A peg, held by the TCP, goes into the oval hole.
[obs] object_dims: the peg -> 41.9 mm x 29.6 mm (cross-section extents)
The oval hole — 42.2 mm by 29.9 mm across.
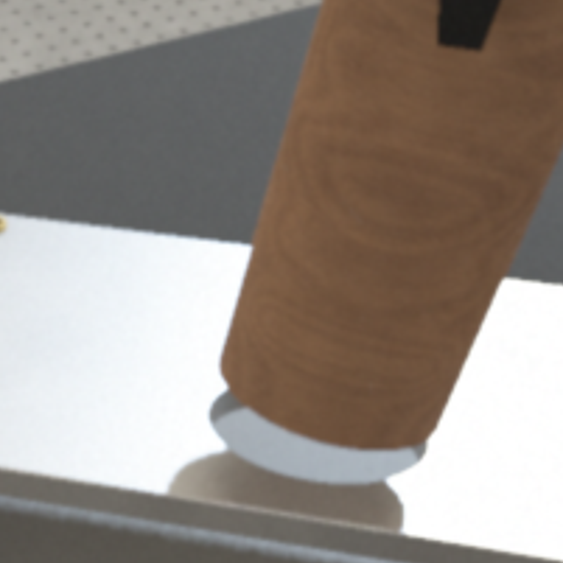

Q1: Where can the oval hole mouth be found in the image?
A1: (317, 427)

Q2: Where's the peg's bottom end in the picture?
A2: (326, 394)

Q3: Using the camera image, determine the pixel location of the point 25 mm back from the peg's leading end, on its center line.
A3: (363, 291)

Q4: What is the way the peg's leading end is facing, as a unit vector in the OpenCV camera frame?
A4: [-0.07, 0.72, 0.69]

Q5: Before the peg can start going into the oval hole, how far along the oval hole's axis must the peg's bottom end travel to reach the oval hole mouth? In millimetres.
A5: 12.4 mm

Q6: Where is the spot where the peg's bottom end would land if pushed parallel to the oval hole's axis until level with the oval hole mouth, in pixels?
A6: (316, 442)

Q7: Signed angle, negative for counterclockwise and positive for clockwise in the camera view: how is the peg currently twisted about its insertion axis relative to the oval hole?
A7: 6°

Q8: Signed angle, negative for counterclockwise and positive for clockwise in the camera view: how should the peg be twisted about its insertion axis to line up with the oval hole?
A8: -6°

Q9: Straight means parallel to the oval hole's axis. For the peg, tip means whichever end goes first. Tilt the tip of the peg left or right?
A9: Right

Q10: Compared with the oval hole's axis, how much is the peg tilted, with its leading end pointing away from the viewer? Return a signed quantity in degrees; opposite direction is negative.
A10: 0

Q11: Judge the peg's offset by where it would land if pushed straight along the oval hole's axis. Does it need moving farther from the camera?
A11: Yes.

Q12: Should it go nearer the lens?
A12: No

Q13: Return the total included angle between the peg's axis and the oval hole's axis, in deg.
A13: 6
